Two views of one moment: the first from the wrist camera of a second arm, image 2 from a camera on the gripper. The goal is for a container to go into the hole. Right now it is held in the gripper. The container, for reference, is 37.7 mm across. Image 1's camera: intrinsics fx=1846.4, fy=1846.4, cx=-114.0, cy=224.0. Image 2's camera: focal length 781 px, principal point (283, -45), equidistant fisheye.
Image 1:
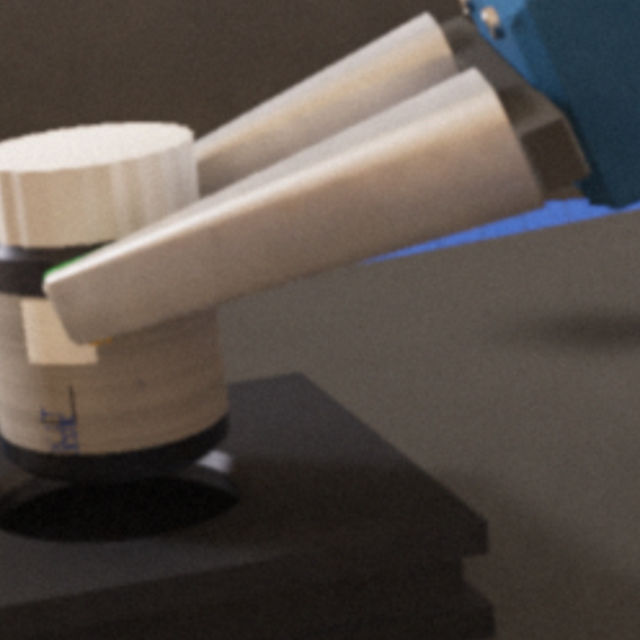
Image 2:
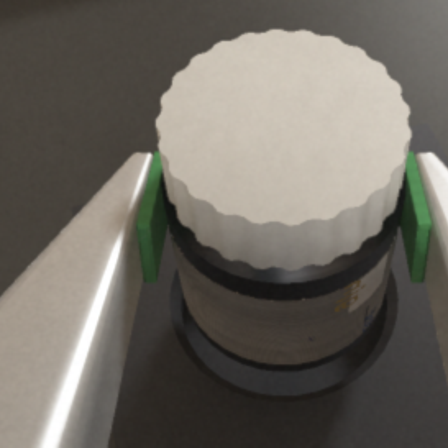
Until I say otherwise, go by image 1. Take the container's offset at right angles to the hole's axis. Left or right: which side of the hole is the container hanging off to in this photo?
right
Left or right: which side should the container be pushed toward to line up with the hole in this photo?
left
